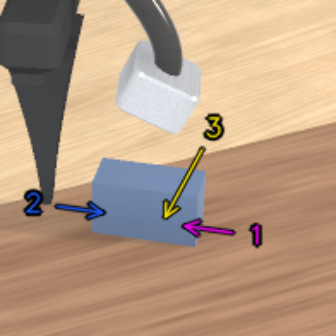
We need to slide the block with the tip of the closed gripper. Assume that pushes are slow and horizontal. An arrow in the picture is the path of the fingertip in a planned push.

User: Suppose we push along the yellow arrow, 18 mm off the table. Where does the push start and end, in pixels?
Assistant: From (202, 149) to (165, 216)

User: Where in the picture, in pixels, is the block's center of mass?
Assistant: (148, 201)

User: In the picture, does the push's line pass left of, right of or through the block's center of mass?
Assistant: Right of it

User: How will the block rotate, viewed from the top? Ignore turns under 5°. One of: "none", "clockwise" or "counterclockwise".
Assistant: clockwise
